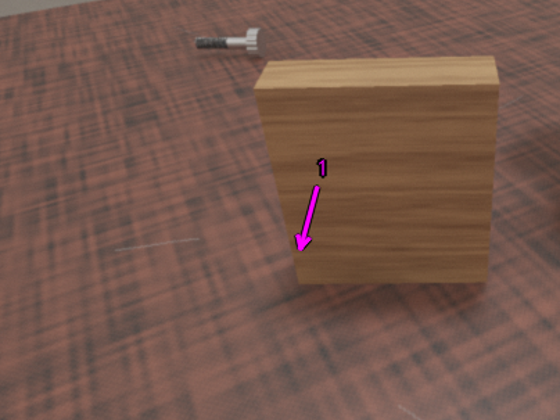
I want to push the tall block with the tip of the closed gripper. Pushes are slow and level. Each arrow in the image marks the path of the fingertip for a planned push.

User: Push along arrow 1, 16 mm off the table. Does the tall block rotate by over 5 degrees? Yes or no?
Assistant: Yes
